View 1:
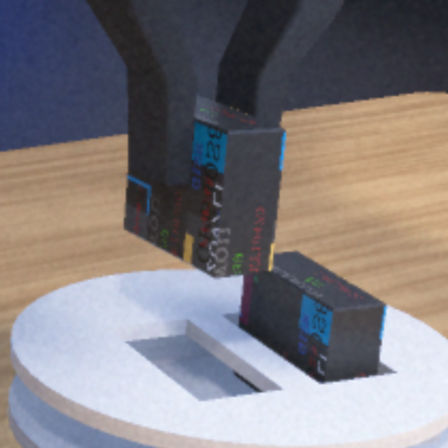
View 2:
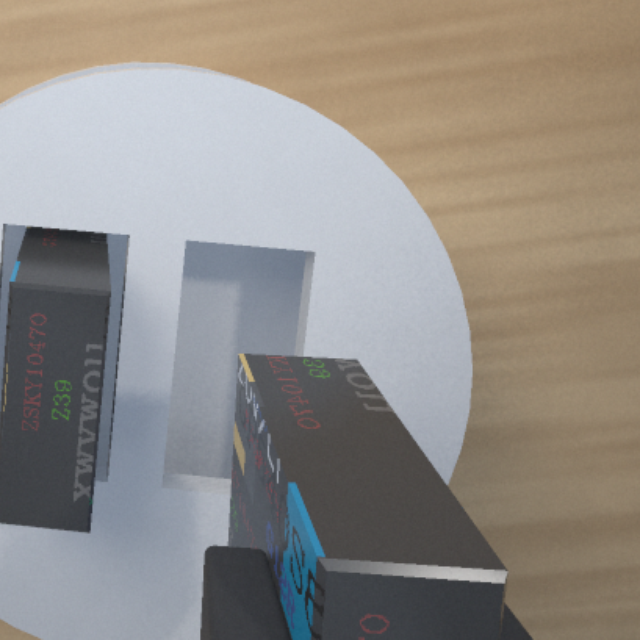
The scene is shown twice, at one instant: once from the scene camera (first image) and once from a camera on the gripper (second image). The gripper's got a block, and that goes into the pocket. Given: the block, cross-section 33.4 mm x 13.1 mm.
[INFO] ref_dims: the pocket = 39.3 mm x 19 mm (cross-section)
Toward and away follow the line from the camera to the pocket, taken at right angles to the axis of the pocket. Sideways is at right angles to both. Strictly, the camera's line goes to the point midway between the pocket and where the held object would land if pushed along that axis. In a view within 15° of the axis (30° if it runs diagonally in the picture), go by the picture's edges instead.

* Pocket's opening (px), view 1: (193, 357)
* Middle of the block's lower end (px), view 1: (195, 251)
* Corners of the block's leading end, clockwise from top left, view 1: (126, 231), (177, 226), (267, 272), (214, 278)
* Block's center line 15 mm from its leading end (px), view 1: (201, 176)
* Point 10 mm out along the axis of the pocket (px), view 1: (197, 311)
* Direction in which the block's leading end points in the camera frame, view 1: [-0.08, 0.92, 0.39]
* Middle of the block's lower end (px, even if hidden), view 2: (287, 489)
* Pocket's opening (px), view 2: (236, 372)
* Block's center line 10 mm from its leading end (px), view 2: (315, 564)
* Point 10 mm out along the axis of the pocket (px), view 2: (253, 412)
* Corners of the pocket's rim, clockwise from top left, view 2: (185, 240), (315, 251), (286, 501), (161, 487)
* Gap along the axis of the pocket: 22 mm
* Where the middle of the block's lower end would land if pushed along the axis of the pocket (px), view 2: (242, 382)
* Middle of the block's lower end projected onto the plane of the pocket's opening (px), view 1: (185, 355)
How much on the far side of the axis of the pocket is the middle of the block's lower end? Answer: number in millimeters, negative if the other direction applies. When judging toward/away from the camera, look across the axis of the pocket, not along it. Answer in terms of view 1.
1
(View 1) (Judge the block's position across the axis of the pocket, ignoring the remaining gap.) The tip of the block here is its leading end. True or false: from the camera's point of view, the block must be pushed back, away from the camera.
False
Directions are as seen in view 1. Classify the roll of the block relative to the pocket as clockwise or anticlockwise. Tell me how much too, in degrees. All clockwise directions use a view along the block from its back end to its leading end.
Anticlockwise, 3°
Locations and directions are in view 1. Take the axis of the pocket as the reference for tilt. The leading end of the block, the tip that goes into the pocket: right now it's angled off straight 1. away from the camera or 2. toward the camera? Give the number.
2
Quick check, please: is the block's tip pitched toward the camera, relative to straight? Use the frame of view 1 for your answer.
Yes
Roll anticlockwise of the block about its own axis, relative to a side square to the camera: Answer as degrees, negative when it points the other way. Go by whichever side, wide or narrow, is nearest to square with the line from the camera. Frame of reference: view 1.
34
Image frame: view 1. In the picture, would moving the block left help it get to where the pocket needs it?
No
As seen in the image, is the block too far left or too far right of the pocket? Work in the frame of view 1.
Too far left
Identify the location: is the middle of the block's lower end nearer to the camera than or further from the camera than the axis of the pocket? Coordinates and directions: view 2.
Further
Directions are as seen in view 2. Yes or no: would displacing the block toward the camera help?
Yes
